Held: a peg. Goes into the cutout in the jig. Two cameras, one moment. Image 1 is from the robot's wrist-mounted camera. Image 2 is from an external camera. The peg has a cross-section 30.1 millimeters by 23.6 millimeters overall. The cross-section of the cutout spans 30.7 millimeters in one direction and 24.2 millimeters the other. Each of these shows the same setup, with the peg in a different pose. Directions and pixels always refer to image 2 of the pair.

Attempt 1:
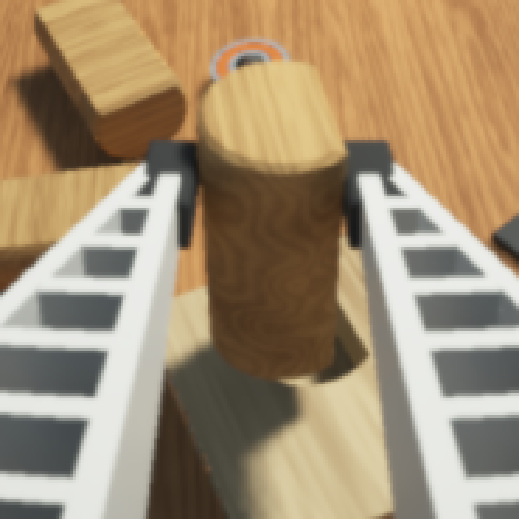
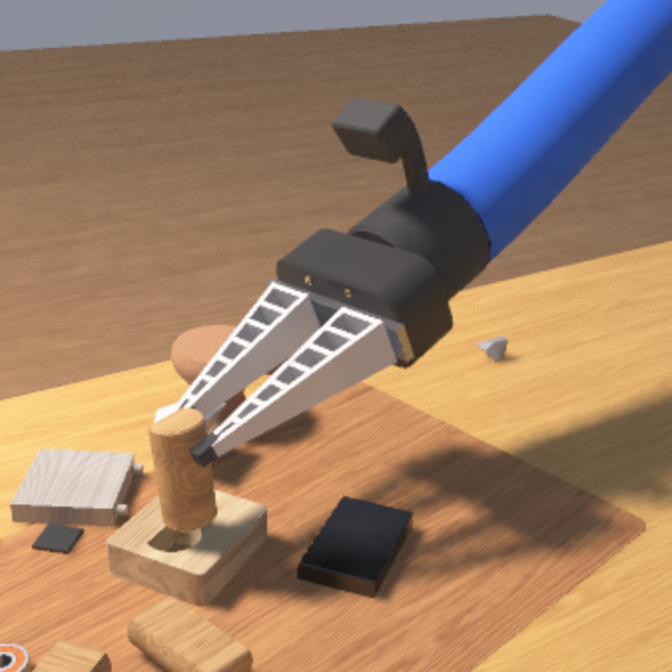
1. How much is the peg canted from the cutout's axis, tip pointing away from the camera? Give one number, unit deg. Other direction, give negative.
-4
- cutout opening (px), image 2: (173, 535)
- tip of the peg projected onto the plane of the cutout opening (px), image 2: (190, 534)
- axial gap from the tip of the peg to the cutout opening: 12.0 mm

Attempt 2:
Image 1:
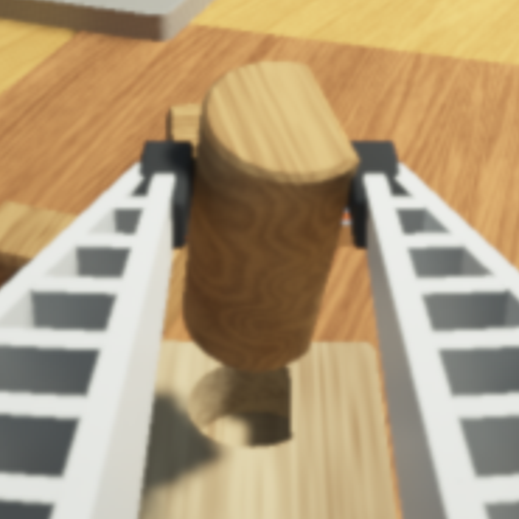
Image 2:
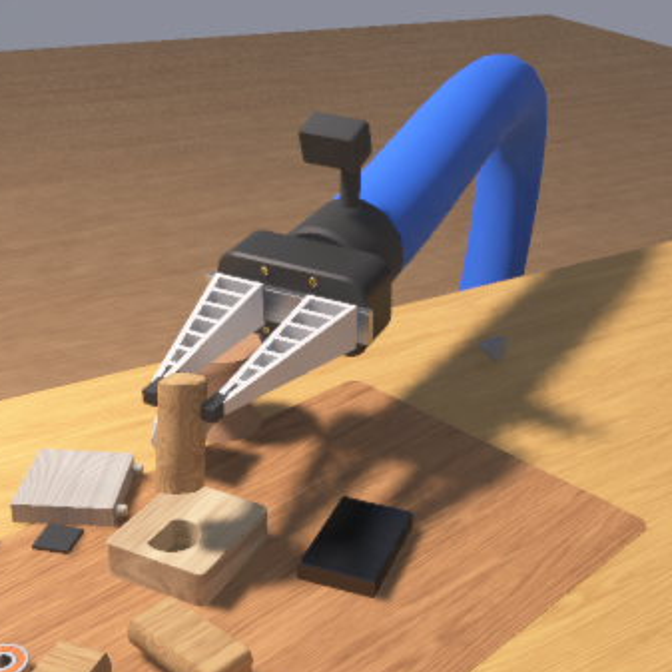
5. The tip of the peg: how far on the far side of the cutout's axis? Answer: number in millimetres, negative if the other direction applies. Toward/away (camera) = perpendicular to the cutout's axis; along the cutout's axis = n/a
+3.5
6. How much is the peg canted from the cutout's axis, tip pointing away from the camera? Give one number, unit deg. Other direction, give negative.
-17
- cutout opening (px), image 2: (173, 535)
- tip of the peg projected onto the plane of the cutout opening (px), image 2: (178, 531)
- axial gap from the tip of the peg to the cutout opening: 29.8 mm

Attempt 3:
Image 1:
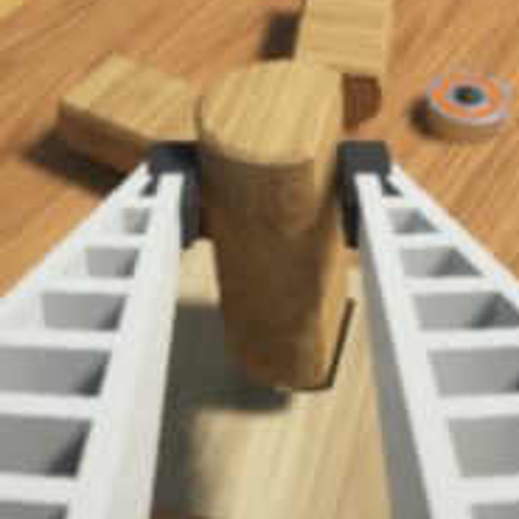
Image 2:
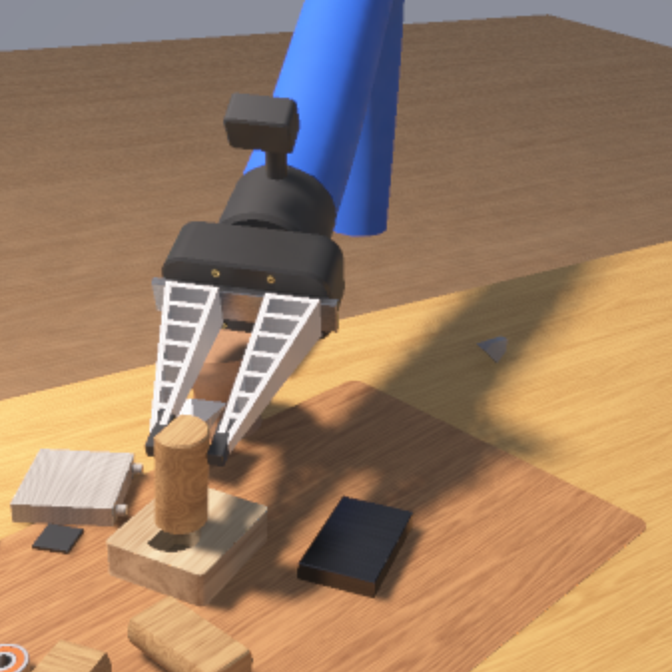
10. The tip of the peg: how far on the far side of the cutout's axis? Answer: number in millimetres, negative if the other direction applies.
+5.2
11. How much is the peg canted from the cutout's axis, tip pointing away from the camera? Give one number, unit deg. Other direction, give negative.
+5
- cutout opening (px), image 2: (173, 535)
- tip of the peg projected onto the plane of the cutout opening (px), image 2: (180, 529)
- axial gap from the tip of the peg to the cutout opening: 7.9 mm

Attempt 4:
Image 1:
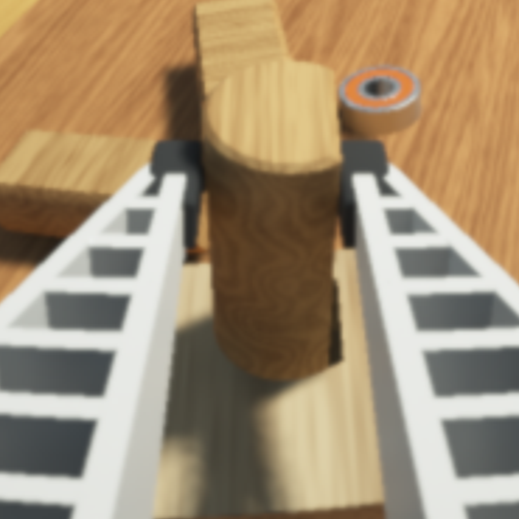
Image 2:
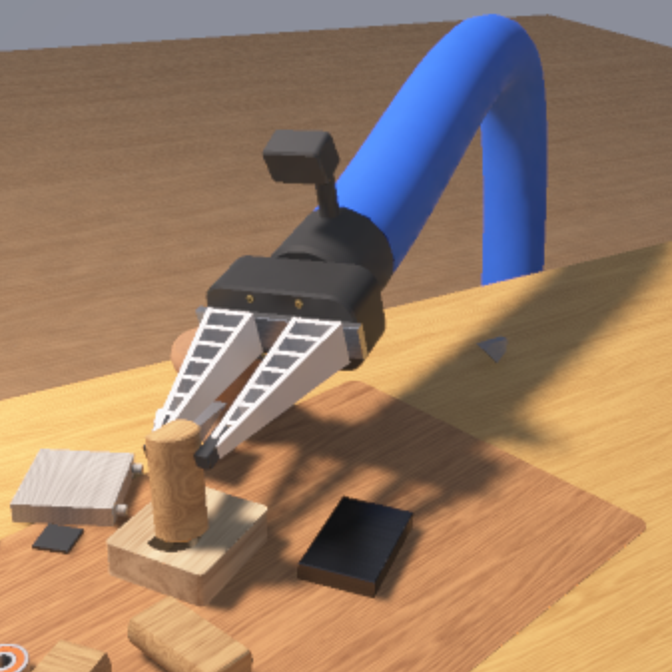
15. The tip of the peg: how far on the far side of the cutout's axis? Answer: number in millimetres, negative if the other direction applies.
+0.7
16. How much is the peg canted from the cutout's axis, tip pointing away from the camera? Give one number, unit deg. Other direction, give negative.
-10
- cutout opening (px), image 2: (173, 535)
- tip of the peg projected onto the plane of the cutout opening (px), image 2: (181, 533)
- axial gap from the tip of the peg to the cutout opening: 2.4 mm
